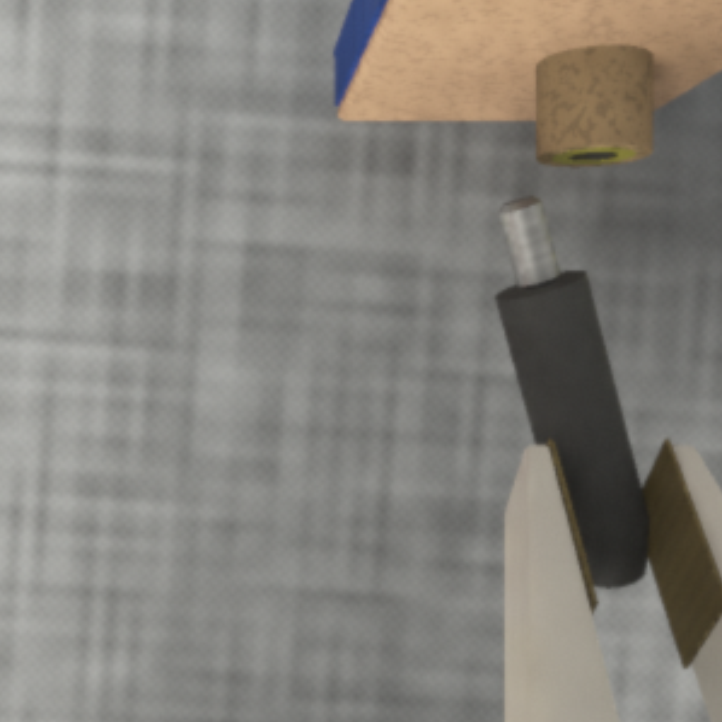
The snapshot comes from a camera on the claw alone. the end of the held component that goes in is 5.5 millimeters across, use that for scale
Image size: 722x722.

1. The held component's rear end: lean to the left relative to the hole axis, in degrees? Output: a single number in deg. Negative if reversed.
-14

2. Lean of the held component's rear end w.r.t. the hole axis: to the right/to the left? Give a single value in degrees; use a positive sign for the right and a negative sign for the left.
14

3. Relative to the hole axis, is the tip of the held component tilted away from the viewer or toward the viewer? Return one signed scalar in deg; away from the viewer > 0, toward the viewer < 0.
-16

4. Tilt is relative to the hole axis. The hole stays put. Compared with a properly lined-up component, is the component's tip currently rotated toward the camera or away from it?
The tip is rotated 16° toward the camera.

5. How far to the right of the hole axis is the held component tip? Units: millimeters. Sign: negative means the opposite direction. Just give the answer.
-9.1

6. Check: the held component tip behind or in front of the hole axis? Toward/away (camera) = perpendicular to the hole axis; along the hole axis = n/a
In front
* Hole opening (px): (593, 156)
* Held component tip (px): (517, 200)
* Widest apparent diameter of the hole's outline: 49 px
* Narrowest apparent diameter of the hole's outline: 9 px
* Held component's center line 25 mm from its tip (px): (567, 388)
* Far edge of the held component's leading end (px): (517, 199)
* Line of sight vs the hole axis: 79°
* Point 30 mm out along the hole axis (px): (592, 389)
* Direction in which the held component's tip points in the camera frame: [-0.31, -0.93, -0.21]
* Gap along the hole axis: 6.5 mm
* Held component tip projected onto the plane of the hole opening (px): (517, 148)
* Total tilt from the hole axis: 21°
